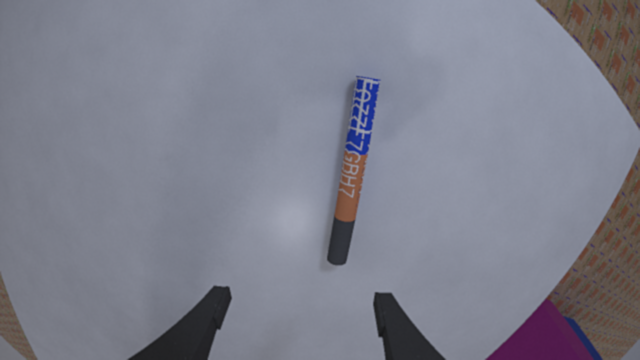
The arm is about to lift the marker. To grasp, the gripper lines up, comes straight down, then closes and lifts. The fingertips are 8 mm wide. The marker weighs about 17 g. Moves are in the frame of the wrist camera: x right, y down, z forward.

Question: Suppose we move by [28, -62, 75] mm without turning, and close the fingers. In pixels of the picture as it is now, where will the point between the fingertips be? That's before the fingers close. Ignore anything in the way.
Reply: [347, 170]

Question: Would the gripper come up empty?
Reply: No

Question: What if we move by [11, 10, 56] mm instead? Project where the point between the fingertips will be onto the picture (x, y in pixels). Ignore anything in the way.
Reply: [322, 278]

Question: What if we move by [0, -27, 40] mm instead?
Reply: [304, 227]

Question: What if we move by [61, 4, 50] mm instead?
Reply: [399, 270]

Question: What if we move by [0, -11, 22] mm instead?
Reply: [303, 263]
